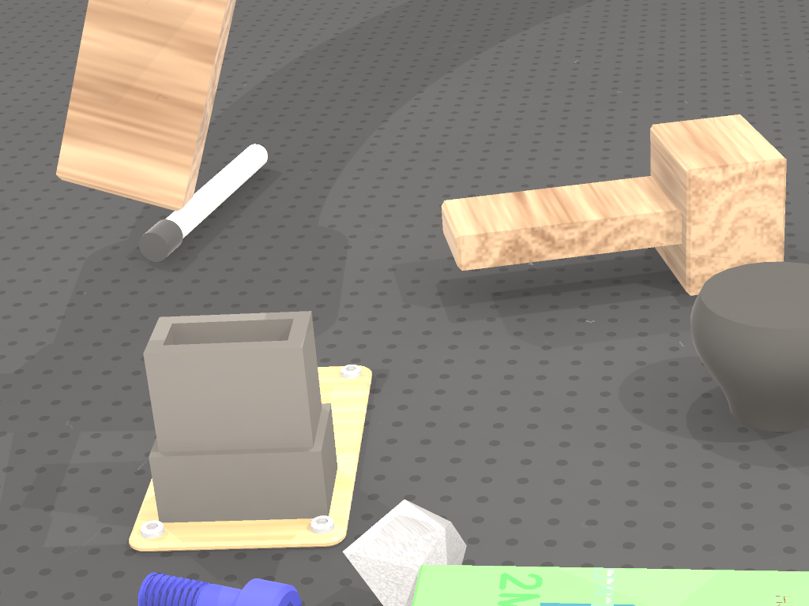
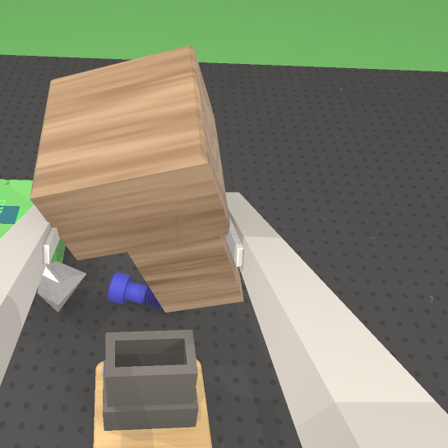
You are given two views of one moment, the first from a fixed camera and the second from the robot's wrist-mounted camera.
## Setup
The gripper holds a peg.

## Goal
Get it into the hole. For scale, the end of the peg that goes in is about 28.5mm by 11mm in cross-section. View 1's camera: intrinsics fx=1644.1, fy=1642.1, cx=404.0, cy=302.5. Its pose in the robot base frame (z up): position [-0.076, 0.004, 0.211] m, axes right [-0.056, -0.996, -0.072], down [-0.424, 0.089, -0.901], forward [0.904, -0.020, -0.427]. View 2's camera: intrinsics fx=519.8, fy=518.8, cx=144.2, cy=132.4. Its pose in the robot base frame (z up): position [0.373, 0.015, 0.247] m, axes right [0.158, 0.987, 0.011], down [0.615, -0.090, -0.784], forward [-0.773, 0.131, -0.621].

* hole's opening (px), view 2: (150, 352)
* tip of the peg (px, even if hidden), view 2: (203, 294)
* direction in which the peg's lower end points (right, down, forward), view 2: [0.29, 0.66, 0.69]
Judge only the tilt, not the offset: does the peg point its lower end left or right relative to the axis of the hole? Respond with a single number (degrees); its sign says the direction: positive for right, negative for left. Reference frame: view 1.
-19
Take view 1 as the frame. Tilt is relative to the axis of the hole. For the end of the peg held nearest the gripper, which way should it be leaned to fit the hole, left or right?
left
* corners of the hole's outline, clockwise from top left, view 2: (114, 340), (184, 338), (187, 364), (114, 367)
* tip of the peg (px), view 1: (124, 190)
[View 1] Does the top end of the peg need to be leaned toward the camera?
Yes
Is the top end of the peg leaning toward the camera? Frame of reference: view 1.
No
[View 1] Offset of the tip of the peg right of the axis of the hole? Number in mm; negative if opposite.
-18.6
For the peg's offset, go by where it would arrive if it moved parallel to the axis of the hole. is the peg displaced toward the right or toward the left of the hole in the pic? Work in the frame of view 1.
toward the left
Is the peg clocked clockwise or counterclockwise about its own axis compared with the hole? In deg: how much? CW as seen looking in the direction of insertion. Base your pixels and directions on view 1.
3° clockwise
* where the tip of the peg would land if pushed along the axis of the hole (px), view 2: (196, 346)
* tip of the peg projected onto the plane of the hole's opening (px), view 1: (147, 338)
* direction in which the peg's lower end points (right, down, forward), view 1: [-0.25, 0.91, 0.32]
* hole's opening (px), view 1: (228, 331)
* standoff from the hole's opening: 36.5 mm
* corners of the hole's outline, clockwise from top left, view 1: (172, 323), (293, 318), (287, 340), (162, 345)
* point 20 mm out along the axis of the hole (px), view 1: (218, 252)
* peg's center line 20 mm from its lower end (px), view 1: (141, 104)
